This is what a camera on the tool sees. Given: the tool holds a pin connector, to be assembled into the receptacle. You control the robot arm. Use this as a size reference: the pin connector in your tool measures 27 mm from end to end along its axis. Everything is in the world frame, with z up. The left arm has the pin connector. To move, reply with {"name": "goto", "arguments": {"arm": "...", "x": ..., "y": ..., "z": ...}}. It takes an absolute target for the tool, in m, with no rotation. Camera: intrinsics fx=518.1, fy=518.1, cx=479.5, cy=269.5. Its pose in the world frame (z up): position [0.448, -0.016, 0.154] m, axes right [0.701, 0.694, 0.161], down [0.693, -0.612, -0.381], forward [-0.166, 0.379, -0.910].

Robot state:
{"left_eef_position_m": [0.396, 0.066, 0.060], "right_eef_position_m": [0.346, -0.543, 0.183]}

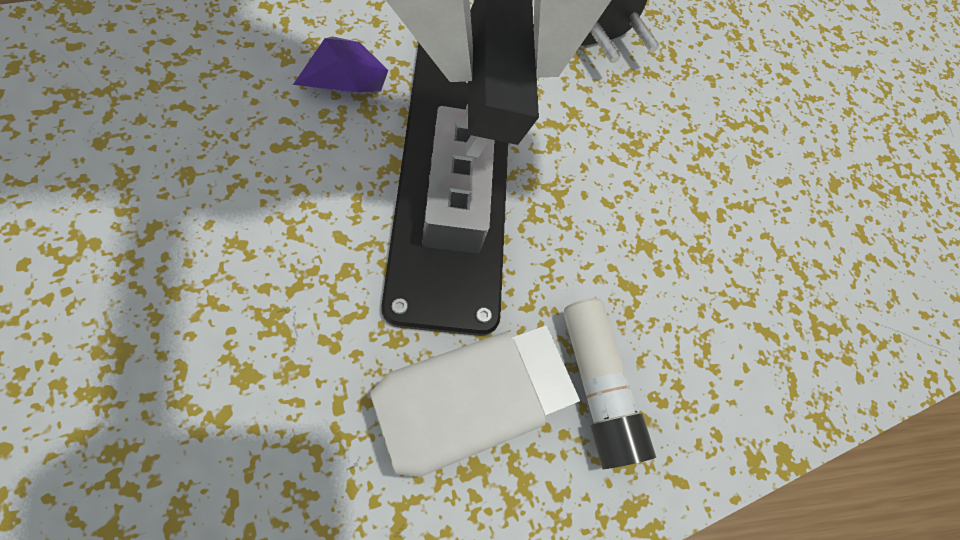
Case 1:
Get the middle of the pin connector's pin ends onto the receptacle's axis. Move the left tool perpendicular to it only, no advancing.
{"name": "goto", "arguments": {"arm": "left", "x": 0.400, "y": 0.062, "z": 0.060}}
